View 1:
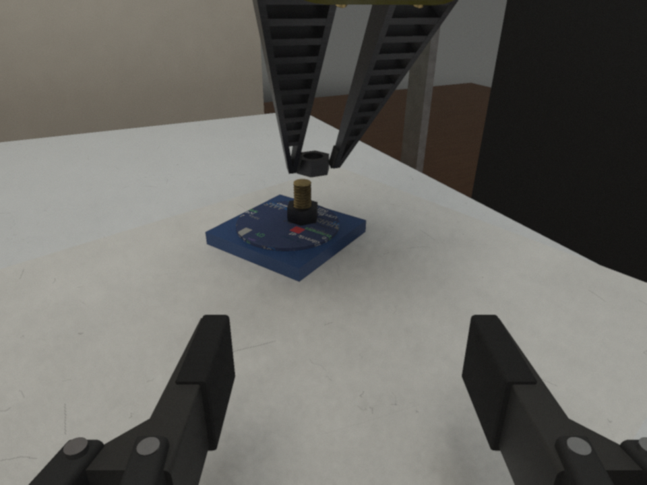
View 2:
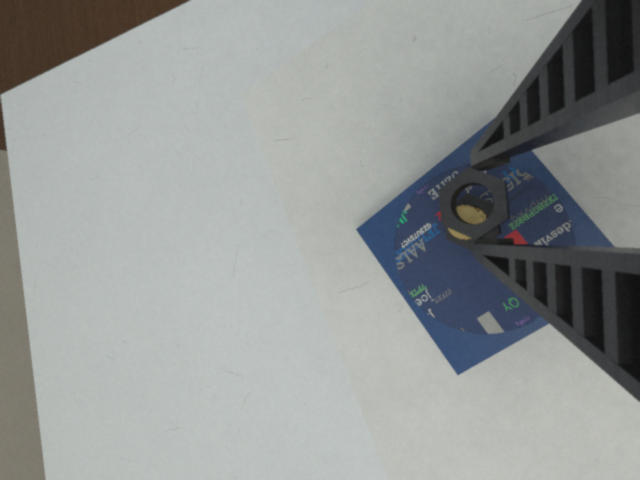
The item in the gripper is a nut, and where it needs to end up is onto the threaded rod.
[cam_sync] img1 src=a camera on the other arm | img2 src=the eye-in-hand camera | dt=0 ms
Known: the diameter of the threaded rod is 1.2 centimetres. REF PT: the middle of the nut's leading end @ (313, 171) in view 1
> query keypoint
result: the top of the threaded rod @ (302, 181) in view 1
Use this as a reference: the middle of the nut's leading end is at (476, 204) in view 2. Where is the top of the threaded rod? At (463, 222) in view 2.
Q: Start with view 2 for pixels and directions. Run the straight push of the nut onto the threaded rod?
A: Not yet. Shift the nut 5.0 mm left and 5.7 mm toward the bottom of the picture. Then slide it straight on.
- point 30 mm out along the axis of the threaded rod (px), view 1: (301, 135)
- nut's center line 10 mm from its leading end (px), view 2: (472, 203)
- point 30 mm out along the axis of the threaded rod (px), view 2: (447, 222)
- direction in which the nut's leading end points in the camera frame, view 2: [0.45, -0.04, 0.89]
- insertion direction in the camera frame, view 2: [0.45, -0.04, 0.89]
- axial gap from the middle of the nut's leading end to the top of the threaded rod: 8.2 mm
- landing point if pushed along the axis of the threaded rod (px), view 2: (479, 205)
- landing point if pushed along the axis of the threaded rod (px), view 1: (313, 183)
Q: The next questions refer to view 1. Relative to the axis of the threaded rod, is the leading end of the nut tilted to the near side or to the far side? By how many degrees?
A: 0.0°
